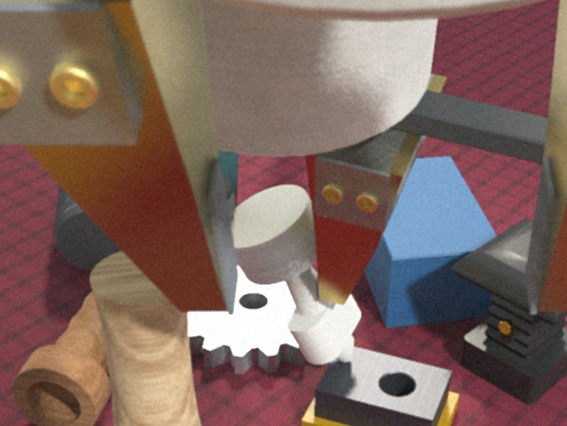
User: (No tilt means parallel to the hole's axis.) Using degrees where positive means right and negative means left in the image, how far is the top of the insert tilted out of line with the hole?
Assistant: -25.7°
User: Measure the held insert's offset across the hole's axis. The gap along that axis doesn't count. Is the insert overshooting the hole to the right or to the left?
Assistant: left
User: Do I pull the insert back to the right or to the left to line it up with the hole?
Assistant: right
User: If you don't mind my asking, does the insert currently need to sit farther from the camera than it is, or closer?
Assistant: closer
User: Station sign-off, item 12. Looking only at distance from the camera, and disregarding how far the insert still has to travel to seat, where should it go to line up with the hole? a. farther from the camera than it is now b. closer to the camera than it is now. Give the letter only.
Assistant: b
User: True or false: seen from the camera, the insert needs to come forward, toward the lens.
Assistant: True
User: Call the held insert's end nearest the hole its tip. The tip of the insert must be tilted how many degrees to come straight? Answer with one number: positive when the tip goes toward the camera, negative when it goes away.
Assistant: +3.6°
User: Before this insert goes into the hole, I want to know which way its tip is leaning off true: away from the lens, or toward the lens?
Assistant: Away from the lens
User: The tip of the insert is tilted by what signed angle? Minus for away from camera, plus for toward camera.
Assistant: -3.6°
